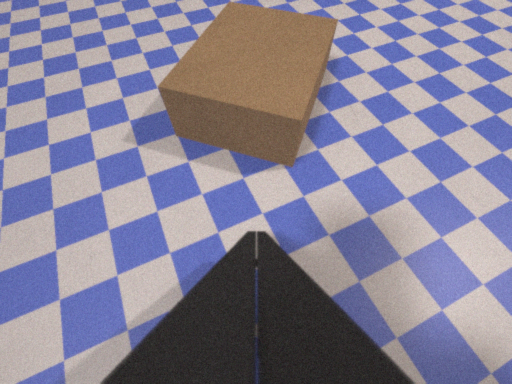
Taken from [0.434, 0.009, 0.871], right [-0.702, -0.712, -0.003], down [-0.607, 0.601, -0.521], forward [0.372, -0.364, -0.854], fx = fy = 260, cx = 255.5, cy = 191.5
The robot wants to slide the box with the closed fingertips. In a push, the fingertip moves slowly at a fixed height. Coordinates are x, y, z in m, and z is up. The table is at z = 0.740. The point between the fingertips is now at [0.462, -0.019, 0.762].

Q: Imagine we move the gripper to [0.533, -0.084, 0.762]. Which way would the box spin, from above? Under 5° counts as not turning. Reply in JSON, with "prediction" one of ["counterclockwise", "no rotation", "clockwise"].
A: {"prediction": "no rotation"}
